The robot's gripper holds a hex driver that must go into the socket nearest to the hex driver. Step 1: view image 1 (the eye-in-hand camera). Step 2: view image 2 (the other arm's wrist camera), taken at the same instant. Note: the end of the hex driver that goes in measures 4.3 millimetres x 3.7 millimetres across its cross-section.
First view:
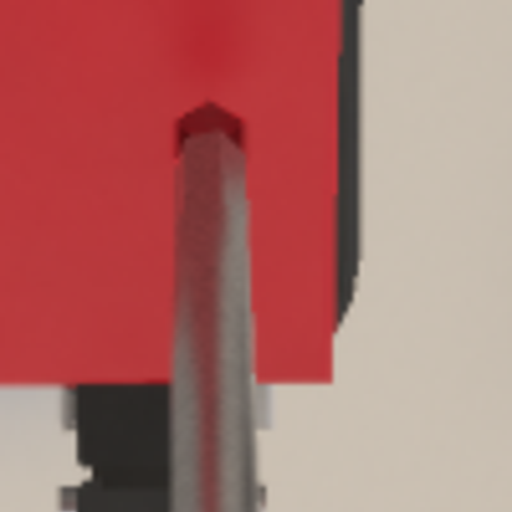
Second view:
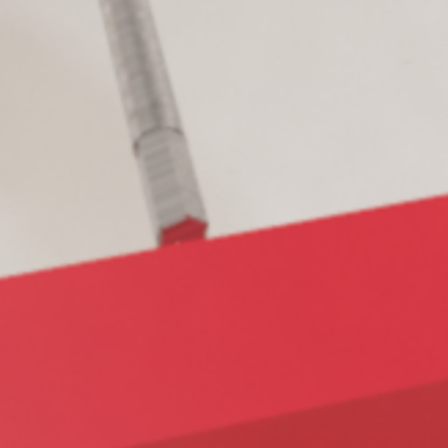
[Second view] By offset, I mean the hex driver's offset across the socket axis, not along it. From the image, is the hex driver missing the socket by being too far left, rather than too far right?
No

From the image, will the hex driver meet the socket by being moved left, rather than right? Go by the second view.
Yes
